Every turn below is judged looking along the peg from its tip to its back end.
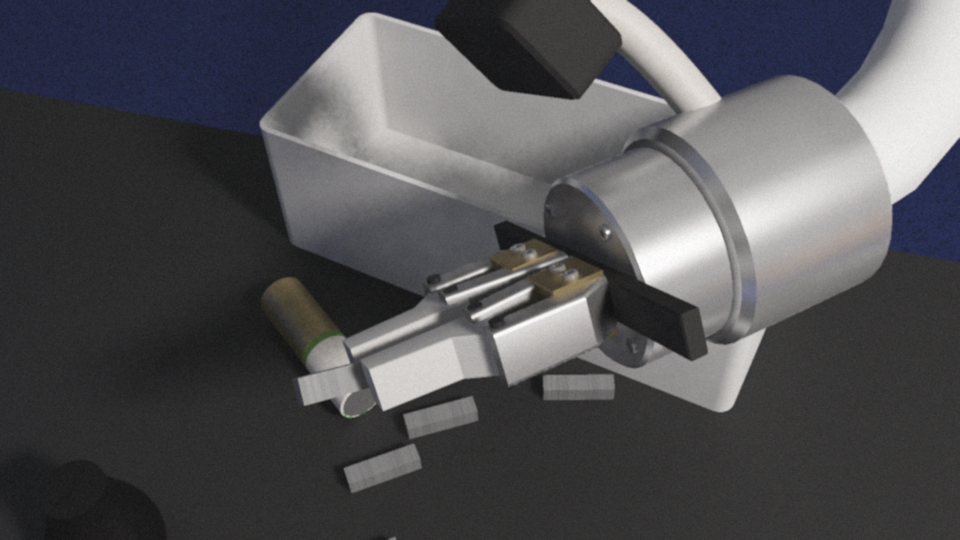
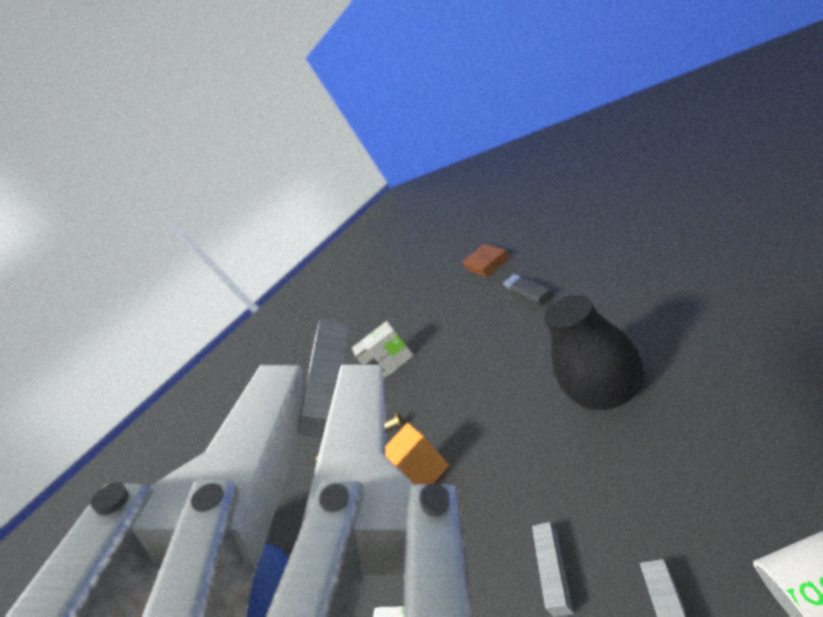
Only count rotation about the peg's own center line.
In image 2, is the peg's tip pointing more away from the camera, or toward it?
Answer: Away
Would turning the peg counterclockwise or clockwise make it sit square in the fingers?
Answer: Clockwise
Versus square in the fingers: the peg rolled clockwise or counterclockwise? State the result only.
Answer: Counterclockwise
